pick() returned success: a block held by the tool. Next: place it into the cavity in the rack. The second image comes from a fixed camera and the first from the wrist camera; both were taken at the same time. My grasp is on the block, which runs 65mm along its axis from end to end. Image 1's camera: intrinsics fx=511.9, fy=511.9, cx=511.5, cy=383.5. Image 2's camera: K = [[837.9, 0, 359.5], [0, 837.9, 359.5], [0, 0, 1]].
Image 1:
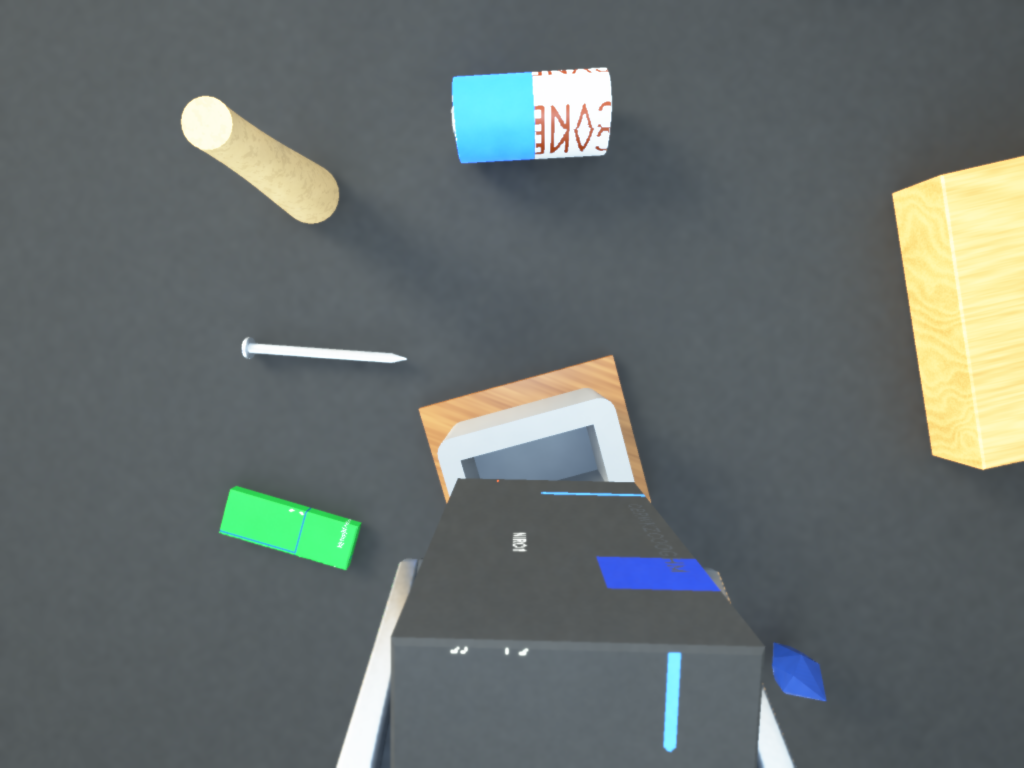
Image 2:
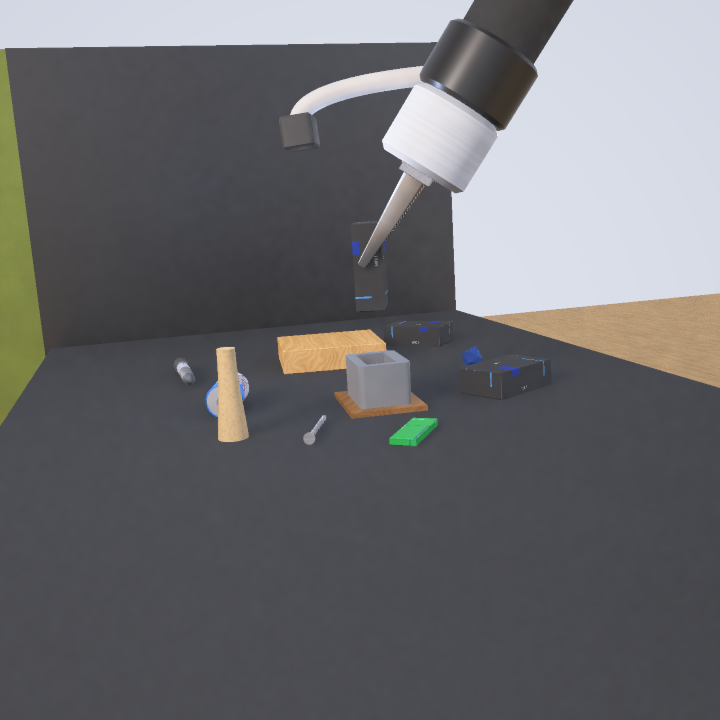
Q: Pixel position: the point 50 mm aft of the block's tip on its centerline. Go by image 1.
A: (562, 652)

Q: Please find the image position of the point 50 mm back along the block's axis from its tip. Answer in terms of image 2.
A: (368, 242)

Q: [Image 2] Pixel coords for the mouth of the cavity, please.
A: (375, 358)

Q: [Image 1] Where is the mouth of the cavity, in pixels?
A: (536, 477)

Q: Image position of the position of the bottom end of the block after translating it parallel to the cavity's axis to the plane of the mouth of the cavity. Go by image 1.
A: (538, 477)

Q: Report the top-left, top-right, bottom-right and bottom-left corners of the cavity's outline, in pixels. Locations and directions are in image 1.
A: (460, 460), (593, 424), (612, 493), (480, 528)

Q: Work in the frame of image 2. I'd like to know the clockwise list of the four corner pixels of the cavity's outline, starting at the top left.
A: (355, 355), (383, 352), (396, 361), (366, 364)

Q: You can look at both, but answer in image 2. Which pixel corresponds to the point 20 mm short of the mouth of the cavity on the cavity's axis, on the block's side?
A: (373, 332)

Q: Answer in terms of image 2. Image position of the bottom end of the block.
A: (372, 307)

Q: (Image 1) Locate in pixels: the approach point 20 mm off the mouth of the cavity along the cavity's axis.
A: (538, 496)

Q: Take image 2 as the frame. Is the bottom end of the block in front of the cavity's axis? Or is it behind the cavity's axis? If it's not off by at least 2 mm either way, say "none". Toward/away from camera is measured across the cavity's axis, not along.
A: none

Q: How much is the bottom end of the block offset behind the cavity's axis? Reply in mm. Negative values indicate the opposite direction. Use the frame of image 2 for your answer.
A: 0.5

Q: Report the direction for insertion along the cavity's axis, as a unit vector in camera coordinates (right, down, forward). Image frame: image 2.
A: [0.06, 0.98, 0.18]

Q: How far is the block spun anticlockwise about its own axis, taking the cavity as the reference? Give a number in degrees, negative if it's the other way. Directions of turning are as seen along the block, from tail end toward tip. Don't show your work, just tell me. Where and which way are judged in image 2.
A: -17

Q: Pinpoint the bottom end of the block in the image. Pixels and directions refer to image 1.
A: (544, 523)

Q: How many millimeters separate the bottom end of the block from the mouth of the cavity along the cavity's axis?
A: 39.3 mm

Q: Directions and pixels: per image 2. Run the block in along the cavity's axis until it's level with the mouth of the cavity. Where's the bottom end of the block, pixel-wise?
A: (375, 358)
